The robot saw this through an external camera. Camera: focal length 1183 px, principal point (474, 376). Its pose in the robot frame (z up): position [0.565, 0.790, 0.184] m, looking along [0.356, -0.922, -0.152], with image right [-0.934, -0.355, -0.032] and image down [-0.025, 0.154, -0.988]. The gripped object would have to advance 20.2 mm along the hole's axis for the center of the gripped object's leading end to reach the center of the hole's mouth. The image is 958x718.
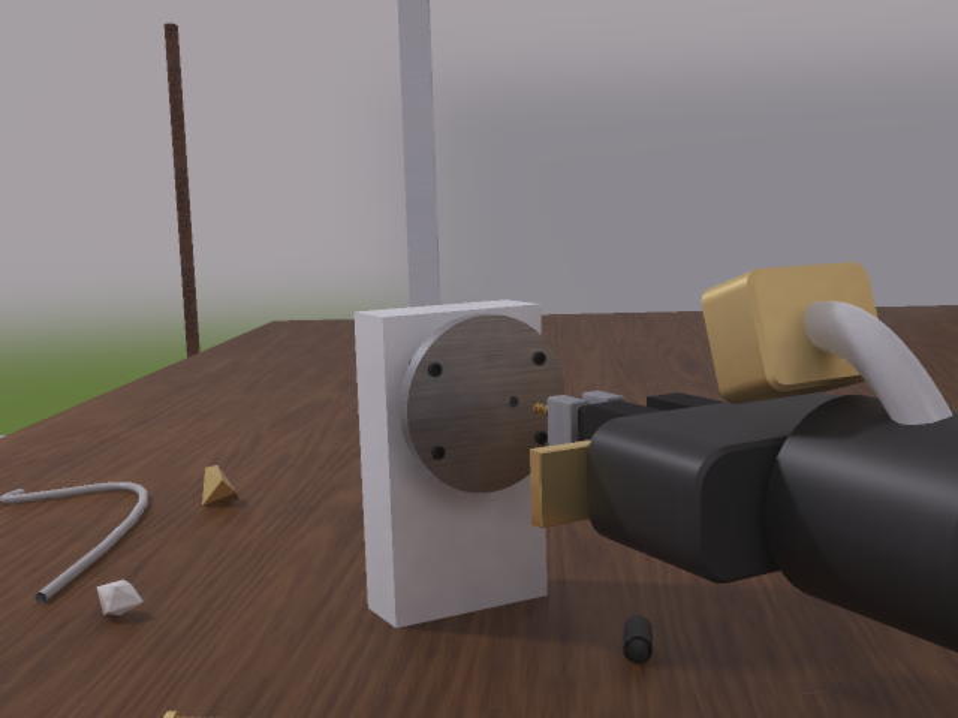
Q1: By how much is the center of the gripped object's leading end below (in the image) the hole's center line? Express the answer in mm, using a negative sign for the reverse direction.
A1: -0.3
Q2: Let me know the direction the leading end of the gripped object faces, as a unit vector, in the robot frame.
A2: [0.76, -0.65, 0.00]
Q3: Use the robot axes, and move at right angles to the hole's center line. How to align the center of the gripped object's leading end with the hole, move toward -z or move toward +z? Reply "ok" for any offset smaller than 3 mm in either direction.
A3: ok
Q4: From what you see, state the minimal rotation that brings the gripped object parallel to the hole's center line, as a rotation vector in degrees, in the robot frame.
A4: [0, 0, 0]
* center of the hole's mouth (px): (513, 402)
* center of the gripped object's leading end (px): (537, 407)
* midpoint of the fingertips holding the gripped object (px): (574, 422)
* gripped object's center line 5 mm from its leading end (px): (543, 409)
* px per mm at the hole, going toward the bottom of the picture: 2.4
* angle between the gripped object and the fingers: 0°
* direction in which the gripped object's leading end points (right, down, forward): [-0.47, -0.12, 0.87]
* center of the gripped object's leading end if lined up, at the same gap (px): (537, 408)
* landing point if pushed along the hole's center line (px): (512, 401)
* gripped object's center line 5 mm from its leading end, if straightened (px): (543, 409)
